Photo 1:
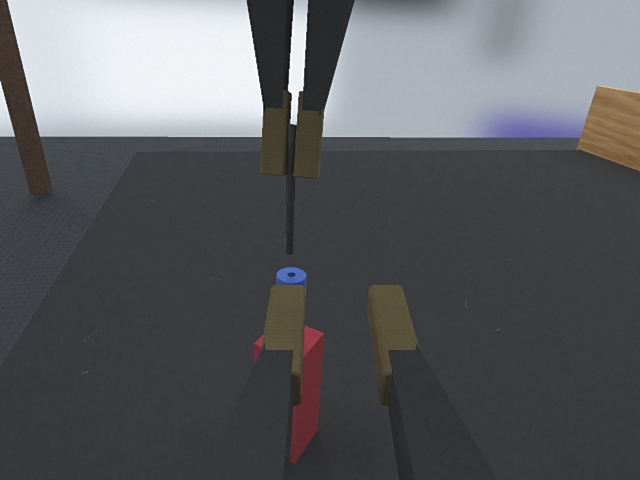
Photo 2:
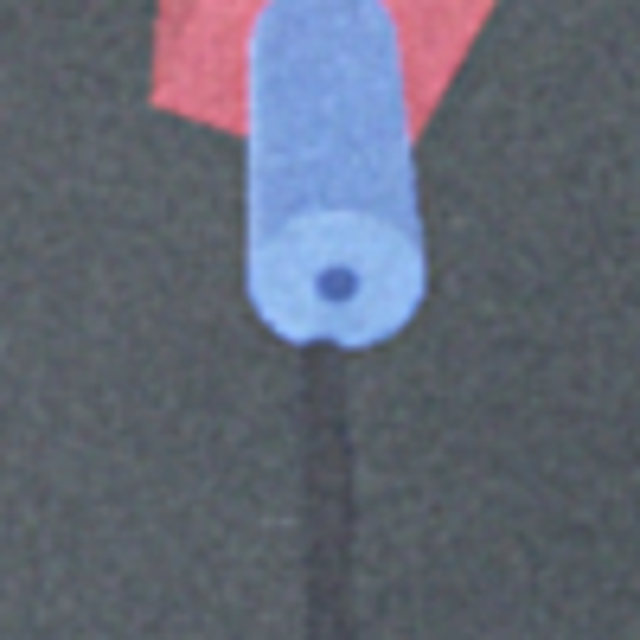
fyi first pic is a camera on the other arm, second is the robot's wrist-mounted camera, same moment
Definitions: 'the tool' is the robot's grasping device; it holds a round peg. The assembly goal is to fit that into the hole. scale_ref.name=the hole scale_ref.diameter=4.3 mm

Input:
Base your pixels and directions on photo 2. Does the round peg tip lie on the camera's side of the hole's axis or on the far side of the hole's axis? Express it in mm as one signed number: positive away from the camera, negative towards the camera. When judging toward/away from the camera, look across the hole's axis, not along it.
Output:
-2
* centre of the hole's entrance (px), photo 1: [291, 274]
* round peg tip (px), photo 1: [289, 252]
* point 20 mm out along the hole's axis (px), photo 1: [292, 238]
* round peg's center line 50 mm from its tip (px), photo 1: [291, 152]
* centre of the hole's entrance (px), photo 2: [336, 284]
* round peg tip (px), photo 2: [321, 354]
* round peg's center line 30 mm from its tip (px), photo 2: [331, 629]
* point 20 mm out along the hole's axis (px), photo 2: [344, 440]
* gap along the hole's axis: 11 mm
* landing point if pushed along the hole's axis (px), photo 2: [317, 269]
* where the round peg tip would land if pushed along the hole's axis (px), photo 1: [288, 272]
